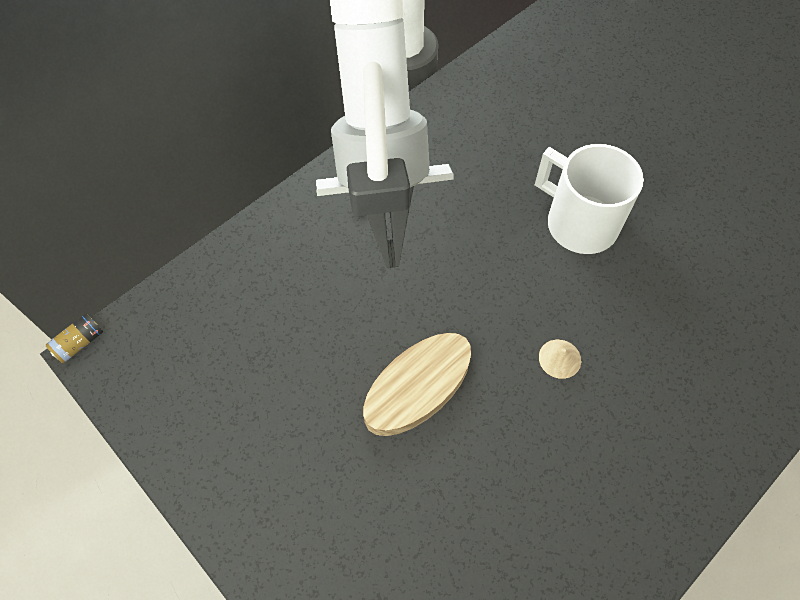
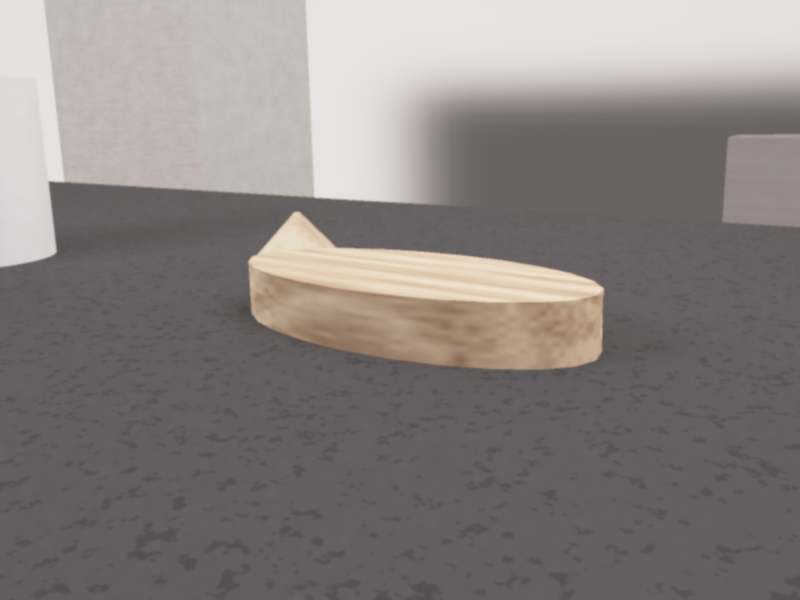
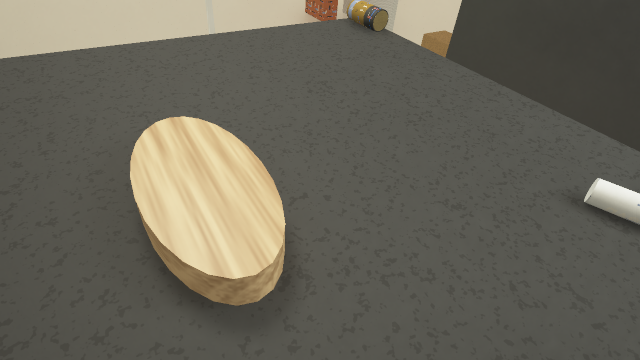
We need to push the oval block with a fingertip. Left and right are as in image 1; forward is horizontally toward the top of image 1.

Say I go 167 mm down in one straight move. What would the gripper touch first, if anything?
The table
